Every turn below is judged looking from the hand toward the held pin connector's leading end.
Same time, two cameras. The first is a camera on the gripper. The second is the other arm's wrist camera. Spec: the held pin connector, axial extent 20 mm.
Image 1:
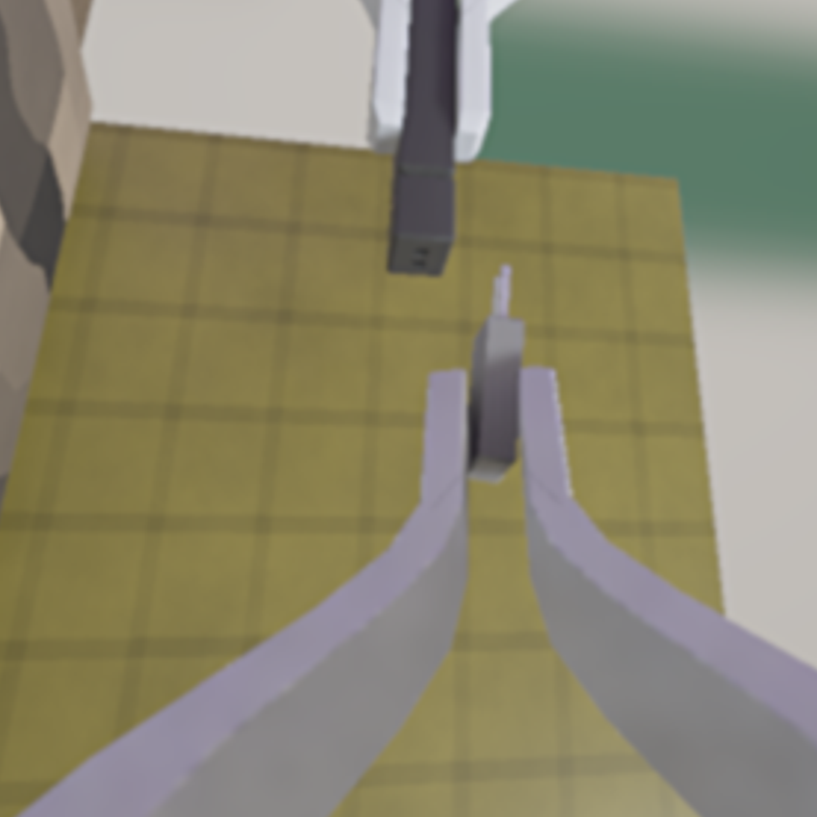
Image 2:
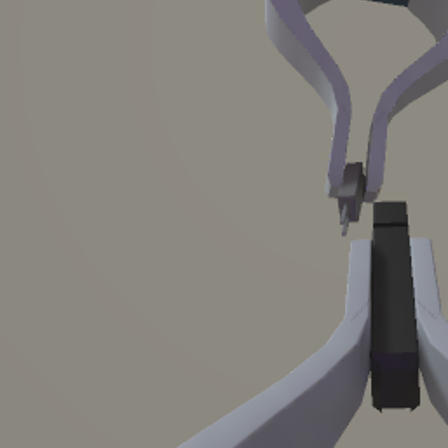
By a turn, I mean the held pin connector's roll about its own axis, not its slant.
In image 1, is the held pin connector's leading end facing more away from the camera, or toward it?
Away

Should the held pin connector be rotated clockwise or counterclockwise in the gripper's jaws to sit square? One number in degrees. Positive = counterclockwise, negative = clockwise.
16.2

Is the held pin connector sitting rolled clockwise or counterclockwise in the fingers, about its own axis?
Clockwise
